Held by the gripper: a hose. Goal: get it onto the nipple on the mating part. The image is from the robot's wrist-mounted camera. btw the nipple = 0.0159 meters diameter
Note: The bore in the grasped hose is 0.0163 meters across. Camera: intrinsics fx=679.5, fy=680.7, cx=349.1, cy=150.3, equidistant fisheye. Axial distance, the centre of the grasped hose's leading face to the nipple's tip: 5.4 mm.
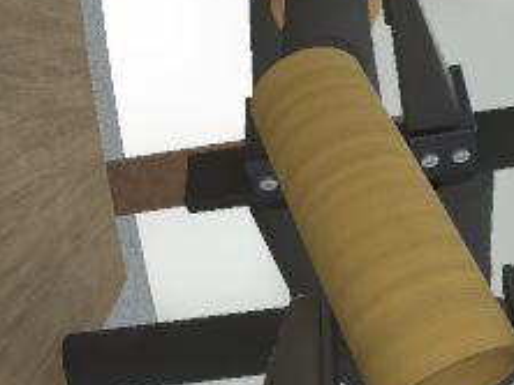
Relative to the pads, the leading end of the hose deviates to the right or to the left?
Left
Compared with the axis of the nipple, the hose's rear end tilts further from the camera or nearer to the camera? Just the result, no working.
Further
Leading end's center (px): (307, 93)
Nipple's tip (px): (327, 68)
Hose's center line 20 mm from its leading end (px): (353, 187)
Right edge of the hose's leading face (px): (362, 79)
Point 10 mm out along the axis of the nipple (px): (328, 104)
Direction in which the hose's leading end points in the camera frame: [-0.37, -0.71, 0.60]
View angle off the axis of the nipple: 34°
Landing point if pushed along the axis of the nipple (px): (307, 74)
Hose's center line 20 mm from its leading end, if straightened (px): (306, 180)
